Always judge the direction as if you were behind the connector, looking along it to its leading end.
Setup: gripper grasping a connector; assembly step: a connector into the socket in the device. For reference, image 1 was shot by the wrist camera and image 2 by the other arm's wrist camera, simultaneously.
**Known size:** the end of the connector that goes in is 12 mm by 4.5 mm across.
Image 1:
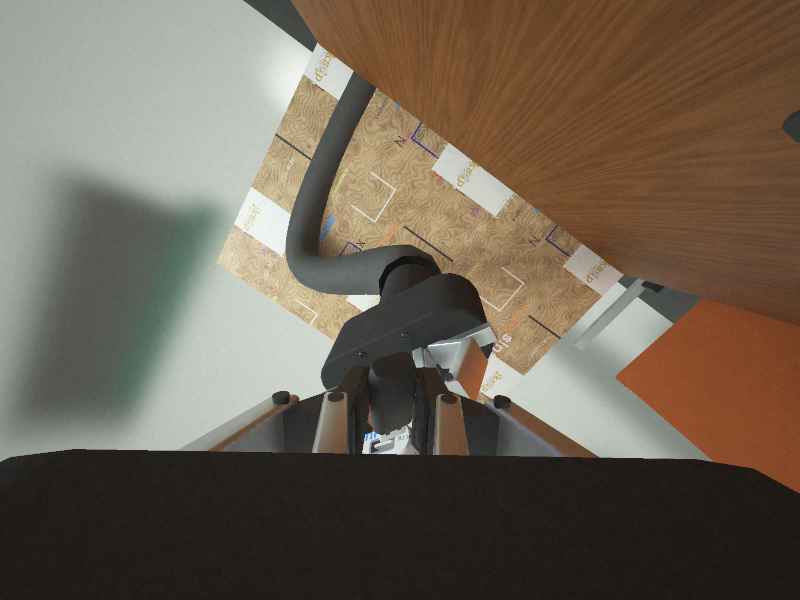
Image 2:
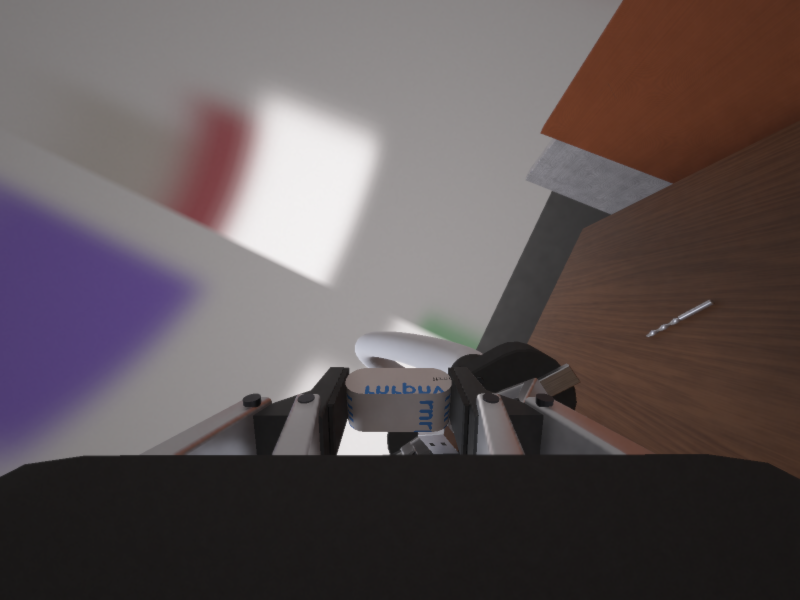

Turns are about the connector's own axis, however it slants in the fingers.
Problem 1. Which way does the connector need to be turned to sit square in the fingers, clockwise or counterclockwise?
clockwise
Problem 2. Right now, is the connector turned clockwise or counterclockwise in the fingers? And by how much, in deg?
24.9 deg counterclockwise
